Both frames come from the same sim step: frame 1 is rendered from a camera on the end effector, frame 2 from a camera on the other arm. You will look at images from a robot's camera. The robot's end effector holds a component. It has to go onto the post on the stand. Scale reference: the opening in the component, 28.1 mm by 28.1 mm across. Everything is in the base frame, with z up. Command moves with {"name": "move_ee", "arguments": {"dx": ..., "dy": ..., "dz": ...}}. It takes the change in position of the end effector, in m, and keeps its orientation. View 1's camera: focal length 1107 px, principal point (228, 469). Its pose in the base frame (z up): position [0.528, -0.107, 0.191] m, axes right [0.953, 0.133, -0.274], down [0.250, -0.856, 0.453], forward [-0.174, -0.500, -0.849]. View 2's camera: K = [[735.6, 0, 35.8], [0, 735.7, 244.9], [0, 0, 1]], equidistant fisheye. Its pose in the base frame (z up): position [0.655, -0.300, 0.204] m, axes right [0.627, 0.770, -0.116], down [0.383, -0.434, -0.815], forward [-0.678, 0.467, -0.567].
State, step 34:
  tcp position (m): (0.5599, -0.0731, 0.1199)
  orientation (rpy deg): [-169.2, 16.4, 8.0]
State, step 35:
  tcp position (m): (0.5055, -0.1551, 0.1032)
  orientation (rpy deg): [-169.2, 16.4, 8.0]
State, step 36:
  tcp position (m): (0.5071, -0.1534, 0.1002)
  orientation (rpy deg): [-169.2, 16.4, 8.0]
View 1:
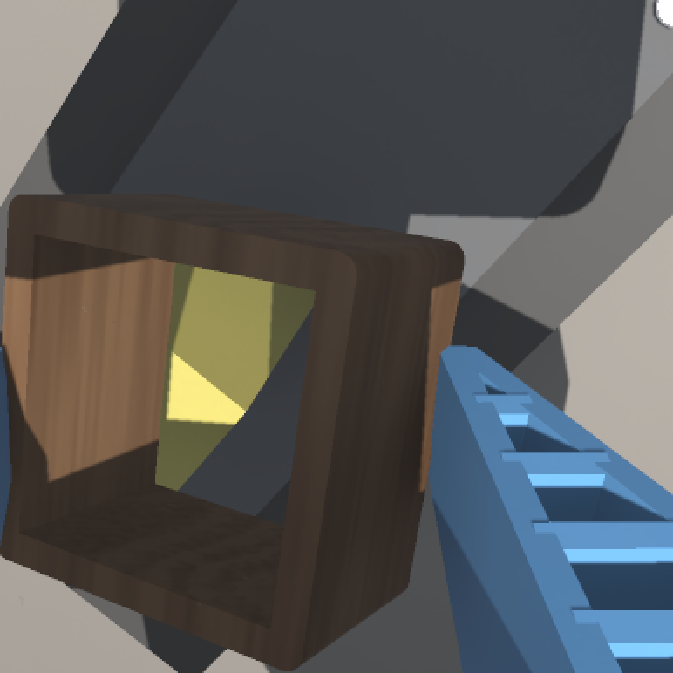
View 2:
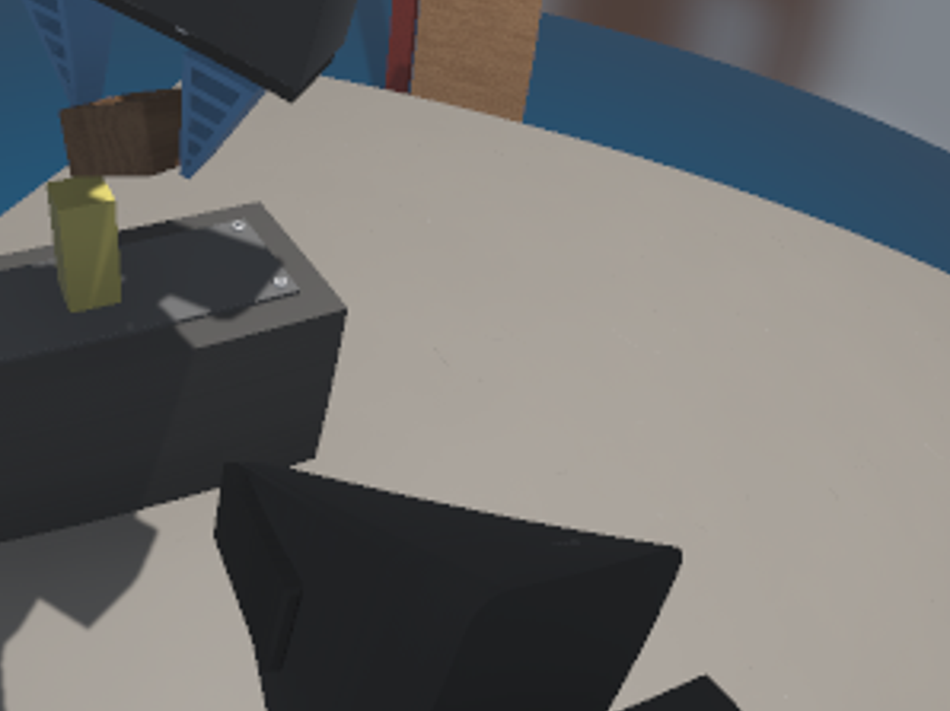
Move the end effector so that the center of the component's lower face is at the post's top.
{"name": "move_ee", "arguments": {"dx": -0.0179, "dy": -0.0129, "dz": -0.0108}}

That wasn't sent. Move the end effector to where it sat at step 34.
{"name": "move_ee", "arguments": {"dx": 0.0528, "dy": 0.0803, "dz": 0.0197}}

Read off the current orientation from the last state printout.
[-169.2, 16.4, 8.0]
